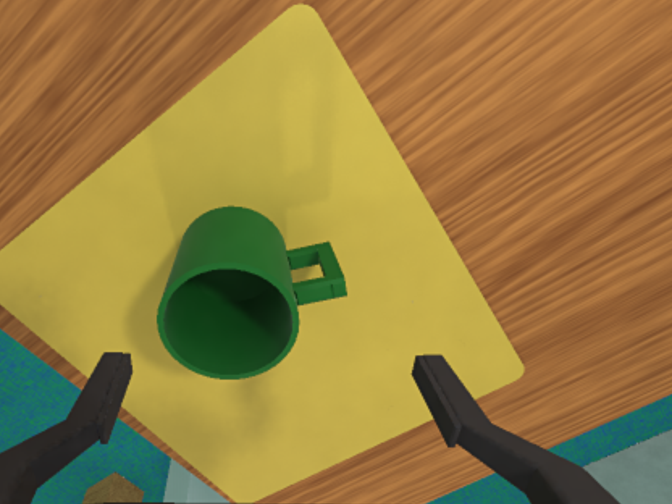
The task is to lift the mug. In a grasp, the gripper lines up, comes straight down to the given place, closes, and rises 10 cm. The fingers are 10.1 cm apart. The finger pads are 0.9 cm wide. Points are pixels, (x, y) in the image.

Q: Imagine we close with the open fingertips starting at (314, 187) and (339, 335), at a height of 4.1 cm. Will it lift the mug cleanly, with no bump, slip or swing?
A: Yes.
